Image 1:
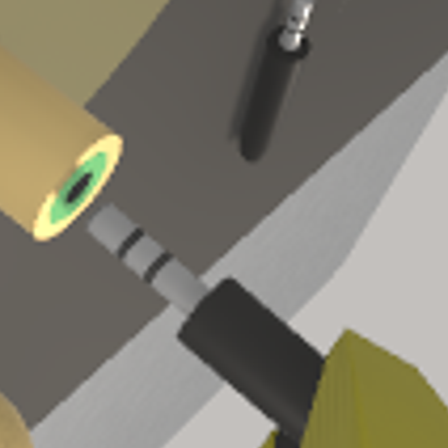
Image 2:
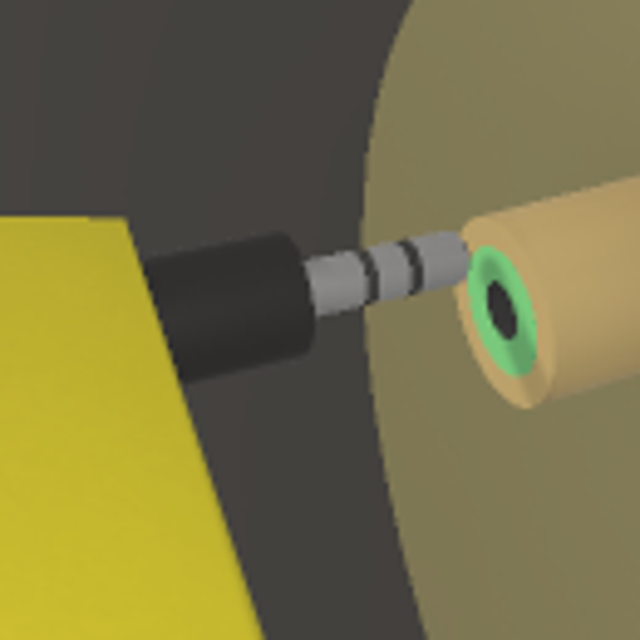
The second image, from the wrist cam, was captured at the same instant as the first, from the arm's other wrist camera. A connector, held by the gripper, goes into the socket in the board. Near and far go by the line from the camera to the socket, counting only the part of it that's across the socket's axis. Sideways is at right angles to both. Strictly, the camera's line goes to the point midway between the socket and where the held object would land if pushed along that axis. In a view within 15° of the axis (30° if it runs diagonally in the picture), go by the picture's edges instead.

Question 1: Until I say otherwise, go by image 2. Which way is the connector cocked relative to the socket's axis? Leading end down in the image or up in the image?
Down
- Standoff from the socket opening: 1.8 mm
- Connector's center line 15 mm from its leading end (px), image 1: (211, 314)
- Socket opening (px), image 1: (78, 187)
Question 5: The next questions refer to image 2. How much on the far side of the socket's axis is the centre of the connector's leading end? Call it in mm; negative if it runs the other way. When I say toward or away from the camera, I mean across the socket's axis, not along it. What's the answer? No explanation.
0.3
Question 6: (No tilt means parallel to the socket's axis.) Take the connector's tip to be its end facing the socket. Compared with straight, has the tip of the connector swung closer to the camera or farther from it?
farther
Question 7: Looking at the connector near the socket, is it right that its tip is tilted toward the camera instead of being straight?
No
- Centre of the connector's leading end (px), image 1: (95, 213)
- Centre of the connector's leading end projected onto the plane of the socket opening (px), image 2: (482, 249)
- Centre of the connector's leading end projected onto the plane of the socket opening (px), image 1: (81, 202)
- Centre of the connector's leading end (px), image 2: (461, 255)
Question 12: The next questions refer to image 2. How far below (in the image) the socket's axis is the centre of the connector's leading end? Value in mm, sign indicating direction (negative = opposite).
-4.1
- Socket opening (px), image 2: (501, 310)
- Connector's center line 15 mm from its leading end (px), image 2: (273, 296)
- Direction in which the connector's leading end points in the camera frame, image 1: [-0.76, -0.65, 0.06]
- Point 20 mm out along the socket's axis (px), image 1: (243, 317)
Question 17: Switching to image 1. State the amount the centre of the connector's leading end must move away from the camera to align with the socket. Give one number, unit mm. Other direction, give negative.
-4.0
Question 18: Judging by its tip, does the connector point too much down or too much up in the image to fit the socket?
up
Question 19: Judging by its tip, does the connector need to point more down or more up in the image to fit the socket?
down
